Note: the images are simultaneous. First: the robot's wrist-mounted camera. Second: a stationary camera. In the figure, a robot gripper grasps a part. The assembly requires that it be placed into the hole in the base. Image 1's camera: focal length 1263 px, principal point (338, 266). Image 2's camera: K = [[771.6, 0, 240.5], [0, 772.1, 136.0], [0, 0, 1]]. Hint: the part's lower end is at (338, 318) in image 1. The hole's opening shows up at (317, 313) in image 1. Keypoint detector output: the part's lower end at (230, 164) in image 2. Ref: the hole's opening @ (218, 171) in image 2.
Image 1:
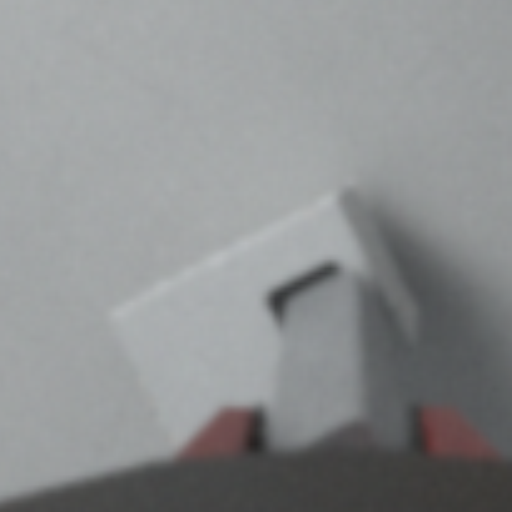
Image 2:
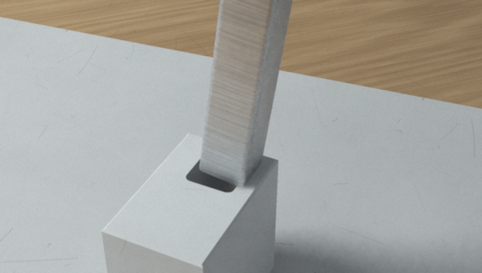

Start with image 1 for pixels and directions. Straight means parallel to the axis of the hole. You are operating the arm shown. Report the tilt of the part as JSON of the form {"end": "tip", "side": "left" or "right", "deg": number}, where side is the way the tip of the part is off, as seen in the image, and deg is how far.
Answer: {"end": "tip", "side": "left", "deg": 4}
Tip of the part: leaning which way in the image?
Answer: Left
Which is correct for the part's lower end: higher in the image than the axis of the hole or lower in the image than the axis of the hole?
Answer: Lower
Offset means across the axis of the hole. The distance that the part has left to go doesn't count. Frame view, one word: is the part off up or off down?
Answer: down
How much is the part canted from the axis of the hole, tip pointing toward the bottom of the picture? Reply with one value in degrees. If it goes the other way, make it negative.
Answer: -6
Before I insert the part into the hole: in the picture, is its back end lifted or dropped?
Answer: Dropped
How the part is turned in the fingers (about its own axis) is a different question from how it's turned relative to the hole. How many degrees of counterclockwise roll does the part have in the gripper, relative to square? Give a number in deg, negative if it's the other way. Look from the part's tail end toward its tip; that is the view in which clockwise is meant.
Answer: 28
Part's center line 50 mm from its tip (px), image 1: (338, 406)
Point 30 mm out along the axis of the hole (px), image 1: (301, 340)
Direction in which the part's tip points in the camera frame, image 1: [0.00, -0.21, 0.98]
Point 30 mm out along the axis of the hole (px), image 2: (217, 86)
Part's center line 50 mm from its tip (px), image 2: (253, 18)
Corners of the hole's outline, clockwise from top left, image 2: (207, 149), (253, 163), (230, 194), (183, 179)
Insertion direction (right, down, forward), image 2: [-0.01, 0.80, 0.60]
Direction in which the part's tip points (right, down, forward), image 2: [-0.13, 0.77, 0.63]
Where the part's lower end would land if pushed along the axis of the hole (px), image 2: (230, 167)
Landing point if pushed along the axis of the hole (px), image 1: (338, 317)
